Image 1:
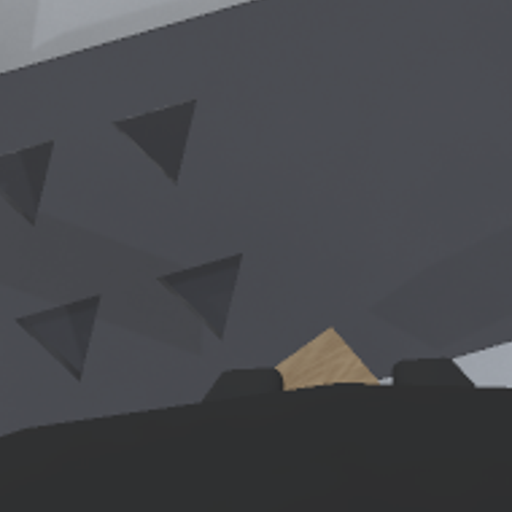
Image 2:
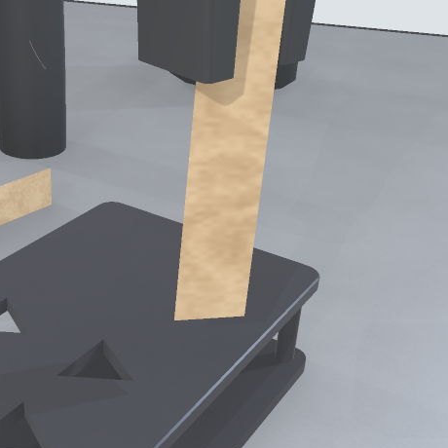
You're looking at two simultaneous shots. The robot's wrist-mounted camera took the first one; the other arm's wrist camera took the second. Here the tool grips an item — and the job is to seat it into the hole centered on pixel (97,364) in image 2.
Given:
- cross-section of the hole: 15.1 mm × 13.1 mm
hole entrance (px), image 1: [206, 290]
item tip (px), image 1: [308, 375]
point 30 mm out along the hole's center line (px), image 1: [182, 324]
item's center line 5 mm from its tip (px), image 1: [311, 381]
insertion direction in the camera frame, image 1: [-0.01, -0.02, 1.00]
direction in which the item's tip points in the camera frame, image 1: [-0.11, 0.05, 0.99]
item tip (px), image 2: [203, 308]
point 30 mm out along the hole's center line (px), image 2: [98, 232]
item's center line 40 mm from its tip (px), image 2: [224, 107]
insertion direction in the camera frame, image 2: [-0.06, 0.86, 0.50]
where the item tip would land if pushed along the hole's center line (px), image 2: [198, 360]
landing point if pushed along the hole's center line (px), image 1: [309, 357]
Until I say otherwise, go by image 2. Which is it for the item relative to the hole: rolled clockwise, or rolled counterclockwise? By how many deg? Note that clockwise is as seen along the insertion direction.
counterclockwise, 18 degrees
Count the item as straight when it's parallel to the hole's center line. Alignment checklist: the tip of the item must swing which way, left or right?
right
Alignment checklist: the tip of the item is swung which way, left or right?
left
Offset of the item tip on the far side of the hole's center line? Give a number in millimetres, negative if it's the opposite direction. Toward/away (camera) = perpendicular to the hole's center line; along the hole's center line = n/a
+2.9
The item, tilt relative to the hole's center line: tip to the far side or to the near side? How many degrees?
near side, 7 degrees
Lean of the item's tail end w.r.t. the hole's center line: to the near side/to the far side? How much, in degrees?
far side, 7 degrees
